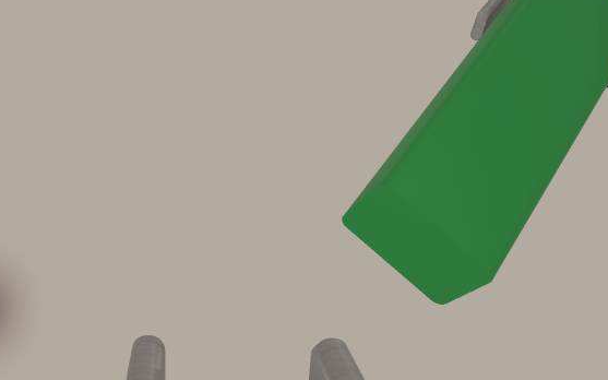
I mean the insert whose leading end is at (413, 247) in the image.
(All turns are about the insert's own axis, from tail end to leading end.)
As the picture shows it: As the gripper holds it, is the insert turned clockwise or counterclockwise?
clockwise
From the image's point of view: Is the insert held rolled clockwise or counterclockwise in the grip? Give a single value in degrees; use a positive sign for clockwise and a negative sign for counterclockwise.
24
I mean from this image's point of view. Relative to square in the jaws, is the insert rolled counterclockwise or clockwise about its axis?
clockwise
